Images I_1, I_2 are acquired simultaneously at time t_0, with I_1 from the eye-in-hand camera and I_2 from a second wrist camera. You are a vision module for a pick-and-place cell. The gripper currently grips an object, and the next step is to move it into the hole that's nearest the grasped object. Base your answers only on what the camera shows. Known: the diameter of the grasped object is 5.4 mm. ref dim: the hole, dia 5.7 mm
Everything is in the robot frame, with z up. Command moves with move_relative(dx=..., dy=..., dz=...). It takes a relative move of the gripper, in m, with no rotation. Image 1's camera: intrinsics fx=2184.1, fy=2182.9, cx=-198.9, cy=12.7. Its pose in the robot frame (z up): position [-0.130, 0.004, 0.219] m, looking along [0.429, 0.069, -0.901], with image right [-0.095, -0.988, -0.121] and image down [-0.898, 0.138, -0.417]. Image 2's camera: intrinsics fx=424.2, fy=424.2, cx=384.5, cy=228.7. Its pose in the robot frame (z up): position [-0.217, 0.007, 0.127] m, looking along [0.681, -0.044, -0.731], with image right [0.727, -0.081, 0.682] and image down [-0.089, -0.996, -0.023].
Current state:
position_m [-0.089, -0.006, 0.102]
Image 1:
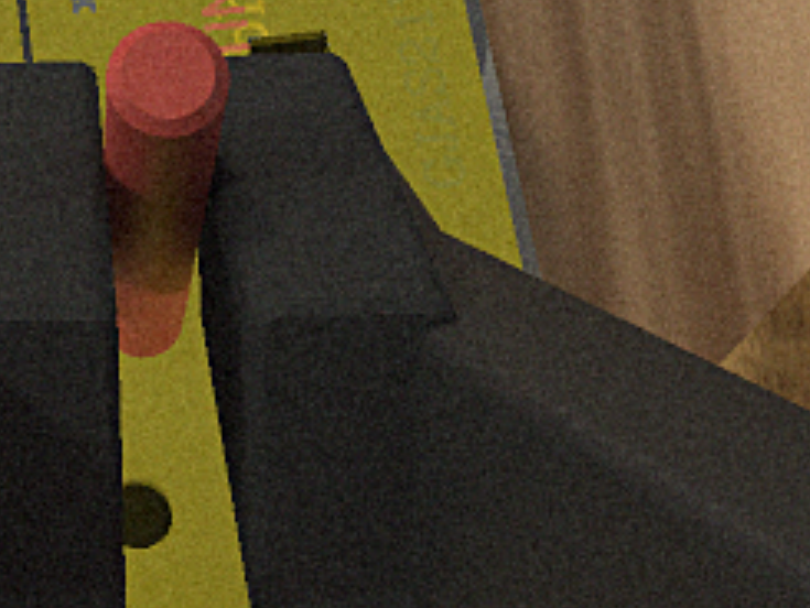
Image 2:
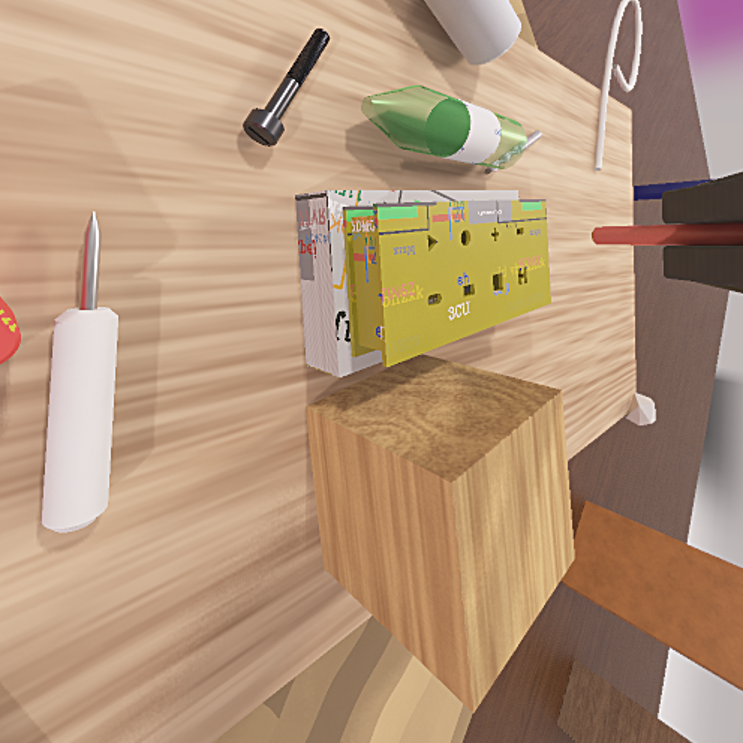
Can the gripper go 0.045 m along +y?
move_relative(dx=0.000, dy=0.045, dz=0.000)
